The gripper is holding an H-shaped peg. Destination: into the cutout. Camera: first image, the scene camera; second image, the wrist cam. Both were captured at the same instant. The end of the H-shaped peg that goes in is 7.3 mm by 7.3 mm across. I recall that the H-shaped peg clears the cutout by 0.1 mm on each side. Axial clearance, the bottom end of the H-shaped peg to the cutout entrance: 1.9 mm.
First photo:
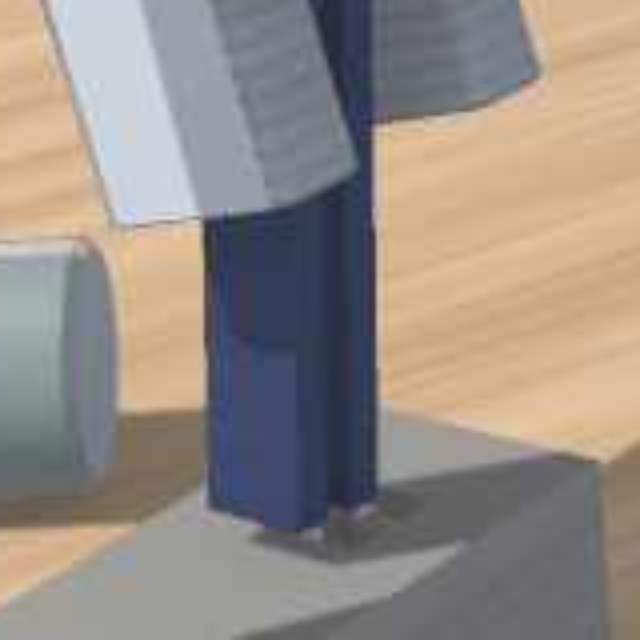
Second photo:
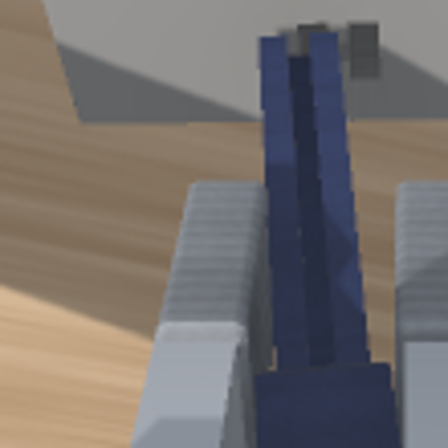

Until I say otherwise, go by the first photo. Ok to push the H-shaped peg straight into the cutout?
No. Swing the H-shaped peg's back end 4° left and 4° toward the camera, pivoting on its tip. Shift the H-shaped peg 3 mm right and 2 mm away from the camera. Then slide it straight in.
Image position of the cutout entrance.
[345, 513]
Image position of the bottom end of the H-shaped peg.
[293, 505]
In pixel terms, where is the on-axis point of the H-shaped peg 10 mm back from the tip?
[291, 348]
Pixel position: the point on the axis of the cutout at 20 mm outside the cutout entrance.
[318, 210]
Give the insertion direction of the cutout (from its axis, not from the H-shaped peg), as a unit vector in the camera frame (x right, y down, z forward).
[0.06, 0.97, 0.24]
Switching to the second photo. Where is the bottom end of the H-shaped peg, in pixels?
[299, 61]
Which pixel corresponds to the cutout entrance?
[339, 52]
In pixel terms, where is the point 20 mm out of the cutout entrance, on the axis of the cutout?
[332, 213]
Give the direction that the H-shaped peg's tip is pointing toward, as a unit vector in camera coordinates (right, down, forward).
[-0.10, -0.78, 0.61]
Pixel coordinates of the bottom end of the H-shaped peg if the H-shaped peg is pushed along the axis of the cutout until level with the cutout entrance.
[300, 47]
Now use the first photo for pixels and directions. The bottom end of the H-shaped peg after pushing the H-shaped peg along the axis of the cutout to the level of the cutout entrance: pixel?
[296, 534]
